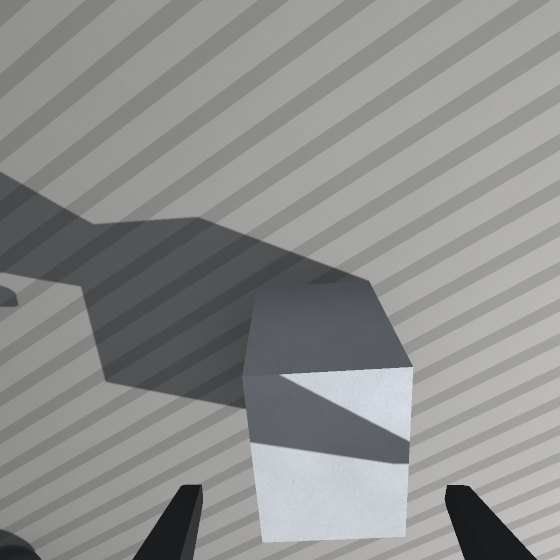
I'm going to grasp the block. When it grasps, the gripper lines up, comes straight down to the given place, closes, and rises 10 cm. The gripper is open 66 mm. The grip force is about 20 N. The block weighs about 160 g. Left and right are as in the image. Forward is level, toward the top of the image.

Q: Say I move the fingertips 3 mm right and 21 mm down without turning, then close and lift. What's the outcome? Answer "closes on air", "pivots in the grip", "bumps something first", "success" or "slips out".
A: success

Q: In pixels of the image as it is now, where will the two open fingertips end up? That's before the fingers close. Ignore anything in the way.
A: [222, 436] and [430, 436]

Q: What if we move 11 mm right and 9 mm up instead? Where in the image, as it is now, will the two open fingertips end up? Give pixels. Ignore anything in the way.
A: [238, 520] and [500, 521]

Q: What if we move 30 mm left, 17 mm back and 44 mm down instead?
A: [149, 428] and [320, 428]

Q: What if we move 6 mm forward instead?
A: [201, 473] and [449, 473]

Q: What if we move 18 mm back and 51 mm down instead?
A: [227, 419] and [393, 419]

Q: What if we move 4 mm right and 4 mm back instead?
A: [217, 501] and [457, 502]

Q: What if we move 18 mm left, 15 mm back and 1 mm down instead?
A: [144, 527] and [374, 528]

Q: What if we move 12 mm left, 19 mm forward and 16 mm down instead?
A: [166, 396] and [392, 396]
